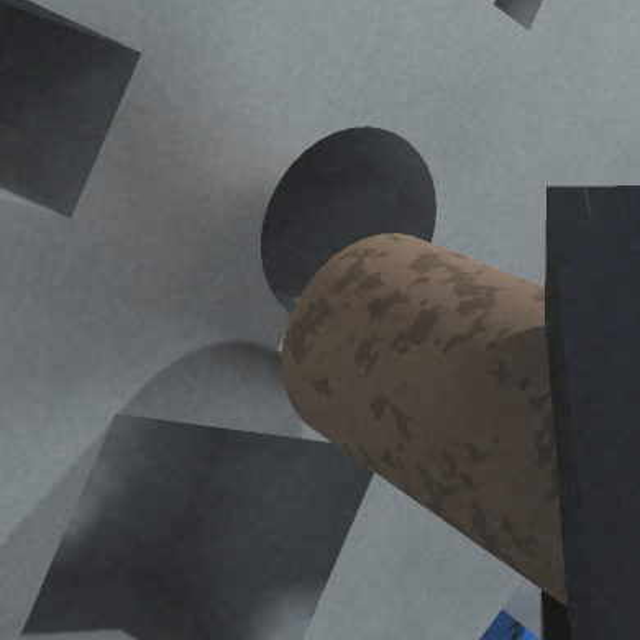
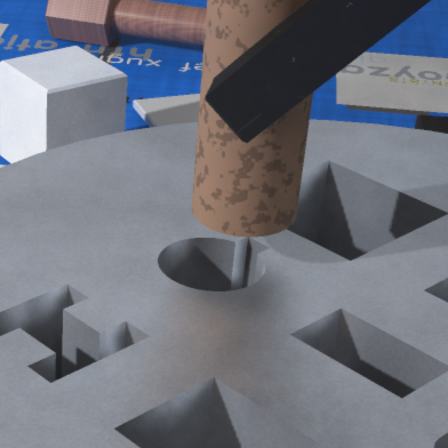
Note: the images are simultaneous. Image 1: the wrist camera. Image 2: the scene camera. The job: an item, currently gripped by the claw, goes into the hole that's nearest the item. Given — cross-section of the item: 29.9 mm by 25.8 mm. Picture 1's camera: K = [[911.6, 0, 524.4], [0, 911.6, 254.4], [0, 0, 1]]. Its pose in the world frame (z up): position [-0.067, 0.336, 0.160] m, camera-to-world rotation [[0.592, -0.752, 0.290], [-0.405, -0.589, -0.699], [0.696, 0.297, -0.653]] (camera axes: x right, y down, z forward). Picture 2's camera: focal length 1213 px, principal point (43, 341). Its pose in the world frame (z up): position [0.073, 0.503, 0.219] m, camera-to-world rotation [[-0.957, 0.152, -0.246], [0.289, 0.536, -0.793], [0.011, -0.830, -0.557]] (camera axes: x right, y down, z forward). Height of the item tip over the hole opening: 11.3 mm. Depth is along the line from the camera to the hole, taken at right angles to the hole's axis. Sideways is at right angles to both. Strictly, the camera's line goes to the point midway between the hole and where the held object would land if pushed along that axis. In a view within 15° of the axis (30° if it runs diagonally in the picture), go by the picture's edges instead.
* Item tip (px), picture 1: (377, 337)
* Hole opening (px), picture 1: (355, 229)
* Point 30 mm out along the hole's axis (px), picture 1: (518, 308)
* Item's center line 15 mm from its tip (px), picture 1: (459, 381)
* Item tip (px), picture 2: (243, 209)
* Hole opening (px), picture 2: (211, 263)
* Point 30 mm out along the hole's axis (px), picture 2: (222, 152)
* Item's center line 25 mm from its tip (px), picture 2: (253, 117)
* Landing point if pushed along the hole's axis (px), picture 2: (239, 249)
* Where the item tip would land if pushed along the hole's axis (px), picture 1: (325, 306)
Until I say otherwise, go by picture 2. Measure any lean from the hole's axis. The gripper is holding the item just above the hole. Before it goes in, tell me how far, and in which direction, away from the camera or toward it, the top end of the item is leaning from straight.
3 degrees, toward the camera
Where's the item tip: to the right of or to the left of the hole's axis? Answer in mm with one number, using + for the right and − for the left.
6.5
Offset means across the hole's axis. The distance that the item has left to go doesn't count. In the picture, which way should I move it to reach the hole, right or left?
left
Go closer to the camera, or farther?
Closer.
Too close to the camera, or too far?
Too far.
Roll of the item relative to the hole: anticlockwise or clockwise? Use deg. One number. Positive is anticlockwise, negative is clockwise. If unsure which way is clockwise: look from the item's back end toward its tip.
34
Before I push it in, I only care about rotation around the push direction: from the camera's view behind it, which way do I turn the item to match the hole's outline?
Clockwise
